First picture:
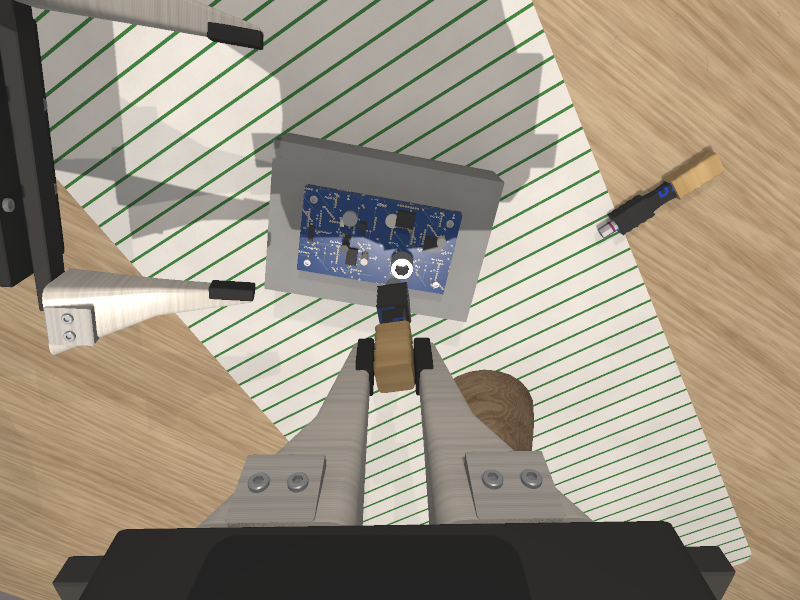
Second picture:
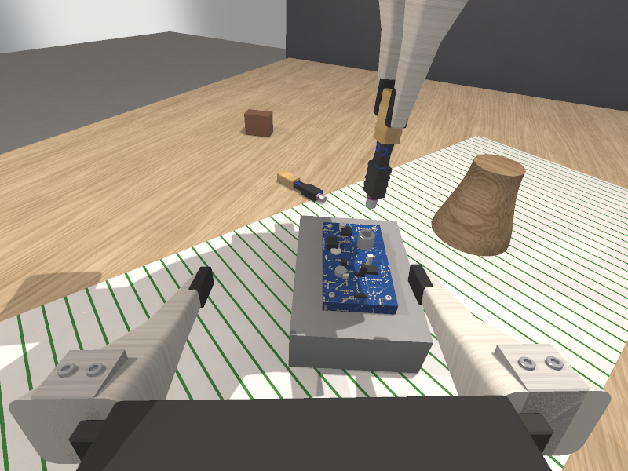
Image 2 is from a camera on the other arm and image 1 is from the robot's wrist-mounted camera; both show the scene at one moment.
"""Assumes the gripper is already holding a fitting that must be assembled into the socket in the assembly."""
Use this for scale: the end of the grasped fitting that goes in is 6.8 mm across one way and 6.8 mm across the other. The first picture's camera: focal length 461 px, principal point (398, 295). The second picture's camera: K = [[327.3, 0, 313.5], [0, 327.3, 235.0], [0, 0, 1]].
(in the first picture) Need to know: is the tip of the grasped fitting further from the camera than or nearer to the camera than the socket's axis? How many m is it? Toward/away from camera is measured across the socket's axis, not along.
0.0031 m nearer
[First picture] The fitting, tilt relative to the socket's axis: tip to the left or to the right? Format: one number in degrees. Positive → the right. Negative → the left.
-1
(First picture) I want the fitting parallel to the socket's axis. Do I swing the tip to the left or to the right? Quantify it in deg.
1° right
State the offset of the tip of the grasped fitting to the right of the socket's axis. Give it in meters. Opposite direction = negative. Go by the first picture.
-0.0040
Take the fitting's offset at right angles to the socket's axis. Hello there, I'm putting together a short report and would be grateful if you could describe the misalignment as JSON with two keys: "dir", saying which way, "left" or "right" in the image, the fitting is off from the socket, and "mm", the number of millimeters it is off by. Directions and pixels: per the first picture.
{"dir": "left", "mm": 4.0}
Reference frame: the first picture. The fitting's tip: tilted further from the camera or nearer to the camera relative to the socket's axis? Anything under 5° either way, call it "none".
none
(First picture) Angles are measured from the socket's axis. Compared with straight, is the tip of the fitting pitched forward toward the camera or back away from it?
The tip is pitched forward toward the camera.
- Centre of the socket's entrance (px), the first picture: (401, 269)
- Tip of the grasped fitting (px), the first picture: (393, 284)
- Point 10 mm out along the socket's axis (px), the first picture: (401, 276)
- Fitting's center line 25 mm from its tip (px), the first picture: (393, 310)
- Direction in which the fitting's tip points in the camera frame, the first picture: [-0.01, -0.46, 0.89]
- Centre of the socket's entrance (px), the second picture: (367, 234)
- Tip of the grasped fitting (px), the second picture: (370, 206)
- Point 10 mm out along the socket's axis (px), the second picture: (369, 222)
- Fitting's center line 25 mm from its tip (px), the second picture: (378, 171)
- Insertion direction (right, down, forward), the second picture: [-0.06, 0.78, 0.62]
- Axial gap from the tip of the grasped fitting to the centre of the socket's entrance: 0.0270 m
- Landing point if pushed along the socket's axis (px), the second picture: (364, 237)
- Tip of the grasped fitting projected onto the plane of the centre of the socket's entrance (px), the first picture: (394, 263)
